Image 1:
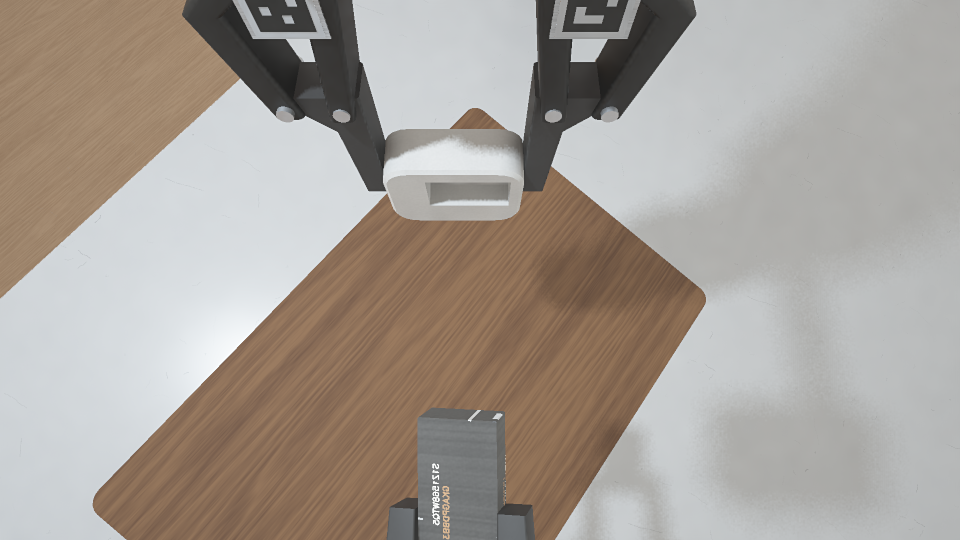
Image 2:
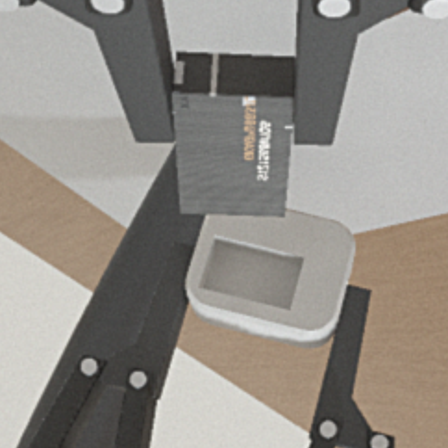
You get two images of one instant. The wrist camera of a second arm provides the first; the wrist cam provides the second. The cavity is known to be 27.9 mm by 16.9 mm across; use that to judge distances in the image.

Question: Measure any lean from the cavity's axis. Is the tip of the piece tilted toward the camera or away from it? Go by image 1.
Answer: toward
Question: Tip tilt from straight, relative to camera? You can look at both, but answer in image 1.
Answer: 16° toward the camera.
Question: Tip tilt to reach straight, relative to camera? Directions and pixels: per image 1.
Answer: 16° away from the camera.
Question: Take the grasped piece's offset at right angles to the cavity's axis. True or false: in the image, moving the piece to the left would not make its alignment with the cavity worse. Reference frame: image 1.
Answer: False
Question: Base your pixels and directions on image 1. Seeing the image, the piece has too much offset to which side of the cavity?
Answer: The left
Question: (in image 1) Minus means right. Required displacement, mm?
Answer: -1 mm
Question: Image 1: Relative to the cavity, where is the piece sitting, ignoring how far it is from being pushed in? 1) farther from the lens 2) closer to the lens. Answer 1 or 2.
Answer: 2
